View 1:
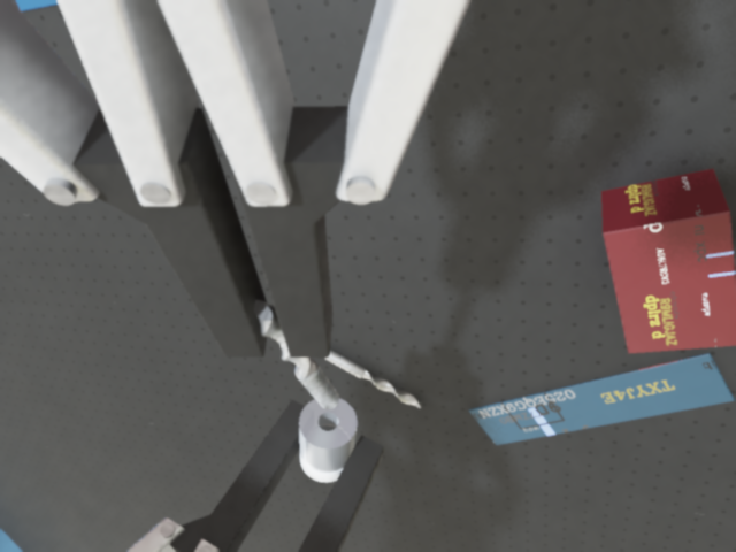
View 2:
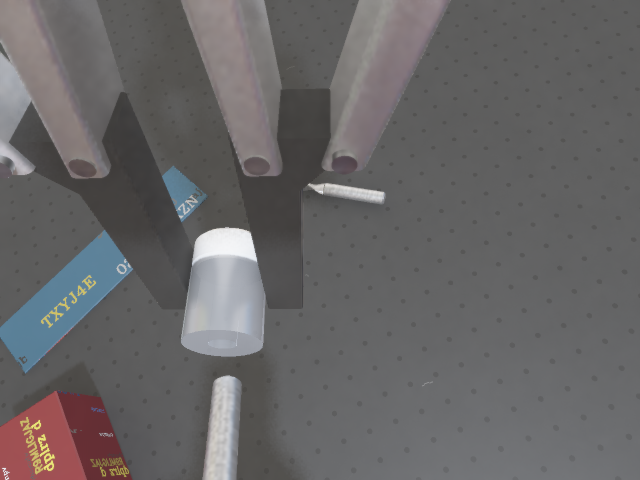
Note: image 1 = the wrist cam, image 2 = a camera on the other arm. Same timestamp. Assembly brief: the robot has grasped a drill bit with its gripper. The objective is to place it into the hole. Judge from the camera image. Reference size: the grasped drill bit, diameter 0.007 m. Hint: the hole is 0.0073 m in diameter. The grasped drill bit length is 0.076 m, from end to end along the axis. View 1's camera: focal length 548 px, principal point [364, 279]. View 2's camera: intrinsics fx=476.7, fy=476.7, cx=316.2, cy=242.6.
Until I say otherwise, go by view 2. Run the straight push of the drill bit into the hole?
Not yet. Swing the drill bit's tail end 20° farther from the camera, pivoting on its leading end. Shift the drill bit 2.2 mm left and 2.9 mm closer to the camera. Then push it straight in.
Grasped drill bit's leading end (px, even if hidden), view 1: [329, 400]
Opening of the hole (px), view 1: [328, 421]
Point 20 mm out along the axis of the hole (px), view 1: [329, 392]
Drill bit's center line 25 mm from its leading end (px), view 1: [313, 378]
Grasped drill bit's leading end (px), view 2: [227, 382]
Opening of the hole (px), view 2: [222, 344]
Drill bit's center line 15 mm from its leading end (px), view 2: [222, 439]
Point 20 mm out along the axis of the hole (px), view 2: [214, 427]
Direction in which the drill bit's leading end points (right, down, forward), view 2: [-0.07, -0.64, 0.76]
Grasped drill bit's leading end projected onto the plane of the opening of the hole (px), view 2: [230, 348]
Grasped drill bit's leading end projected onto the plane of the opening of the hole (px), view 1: [329, 412]
